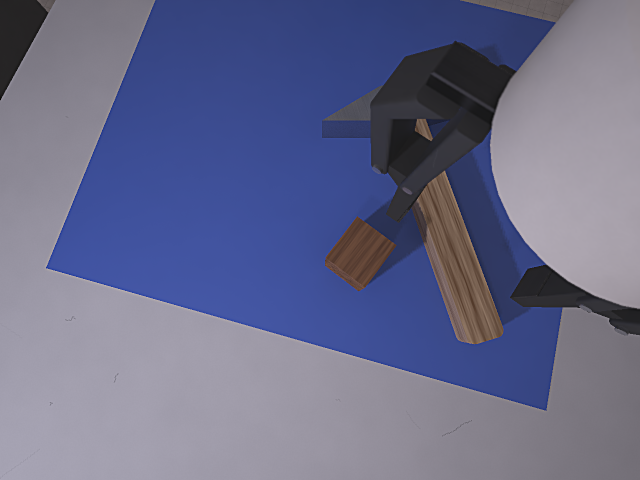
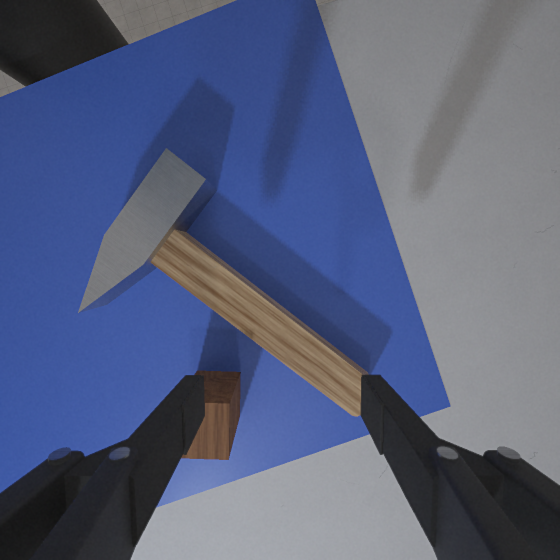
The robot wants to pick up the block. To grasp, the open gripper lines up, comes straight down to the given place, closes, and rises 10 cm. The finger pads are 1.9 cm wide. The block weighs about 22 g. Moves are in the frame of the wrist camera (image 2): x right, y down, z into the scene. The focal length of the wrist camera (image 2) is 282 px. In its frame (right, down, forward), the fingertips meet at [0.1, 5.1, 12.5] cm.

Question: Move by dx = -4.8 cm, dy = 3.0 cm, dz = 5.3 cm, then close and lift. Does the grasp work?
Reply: Yes

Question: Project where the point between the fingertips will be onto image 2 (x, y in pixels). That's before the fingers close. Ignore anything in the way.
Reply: [205, 407]

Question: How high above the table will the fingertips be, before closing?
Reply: 1.1 cm

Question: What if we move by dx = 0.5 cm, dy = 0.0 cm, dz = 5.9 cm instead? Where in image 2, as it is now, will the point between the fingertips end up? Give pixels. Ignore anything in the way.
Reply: [290, 358]

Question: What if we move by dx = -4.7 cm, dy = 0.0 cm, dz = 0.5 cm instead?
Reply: [181, 390]

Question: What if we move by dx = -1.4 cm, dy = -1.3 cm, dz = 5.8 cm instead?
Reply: [260, 338]

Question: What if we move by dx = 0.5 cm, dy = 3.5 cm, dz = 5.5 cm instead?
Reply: [289, 415]

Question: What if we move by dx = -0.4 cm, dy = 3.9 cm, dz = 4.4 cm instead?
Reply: [274, 430]

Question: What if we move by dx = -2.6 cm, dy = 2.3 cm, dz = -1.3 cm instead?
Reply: [218, 464]

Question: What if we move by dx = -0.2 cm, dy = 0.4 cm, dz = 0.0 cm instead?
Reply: [277, 404]

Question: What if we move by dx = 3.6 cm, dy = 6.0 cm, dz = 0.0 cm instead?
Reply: [365, 532]
